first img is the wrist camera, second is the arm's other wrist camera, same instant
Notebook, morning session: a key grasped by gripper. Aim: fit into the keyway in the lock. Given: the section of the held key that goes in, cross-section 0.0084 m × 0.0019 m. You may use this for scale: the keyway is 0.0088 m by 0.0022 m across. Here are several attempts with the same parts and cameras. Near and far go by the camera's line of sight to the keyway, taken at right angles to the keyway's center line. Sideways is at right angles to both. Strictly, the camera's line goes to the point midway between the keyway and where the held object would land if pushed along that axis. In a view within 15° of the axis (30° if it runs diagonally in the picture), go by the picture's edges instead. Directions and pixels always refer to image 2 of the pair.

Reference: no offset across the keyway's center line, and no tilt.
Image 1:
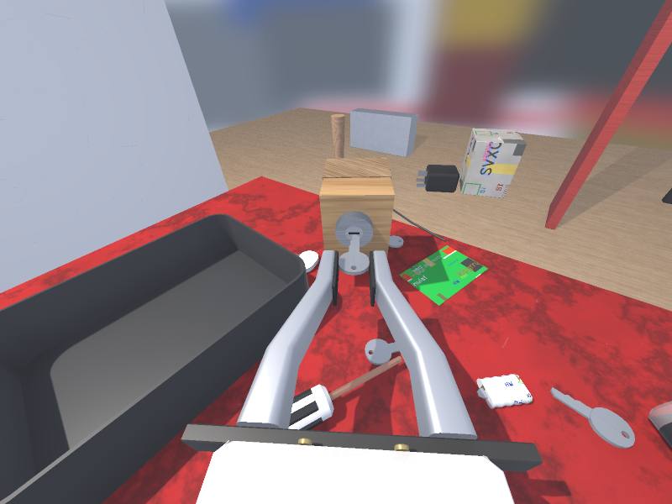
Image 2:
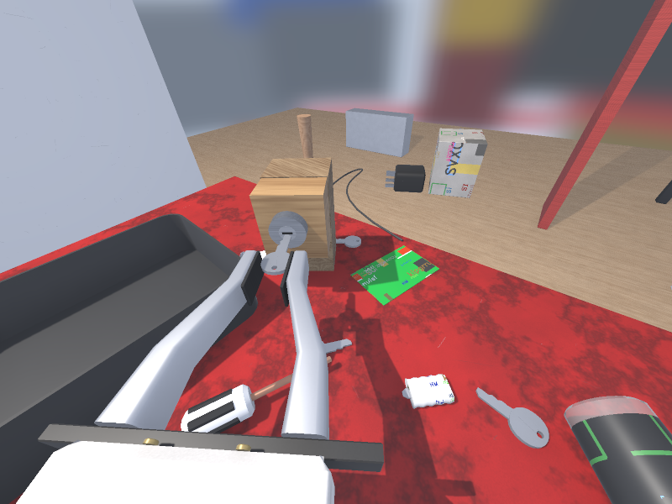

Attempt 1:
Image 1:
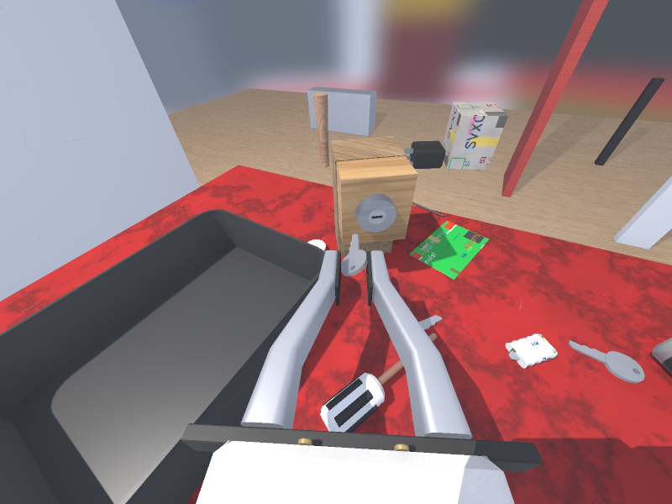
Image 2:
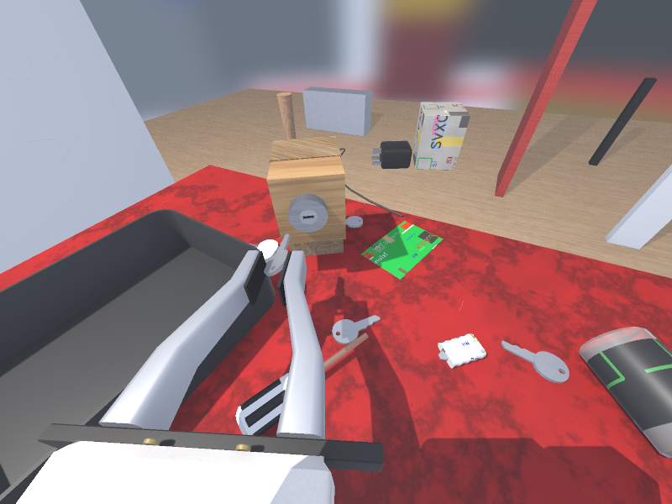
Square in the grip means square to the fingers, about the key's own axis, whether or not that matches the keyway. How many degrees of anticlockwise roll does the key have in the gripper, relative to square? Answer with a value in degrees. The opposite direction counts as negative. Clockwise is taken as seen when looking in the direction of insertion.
32

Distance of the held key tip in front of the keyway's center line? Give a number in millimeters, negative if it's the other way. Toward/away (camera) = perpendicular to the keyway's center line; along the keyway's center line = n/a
-15.2

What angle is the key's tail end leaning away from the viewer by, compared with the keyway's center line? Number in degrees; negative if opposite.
-2

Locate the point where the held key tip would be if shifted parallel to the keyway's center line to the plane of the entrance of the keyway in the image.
(287, 231)
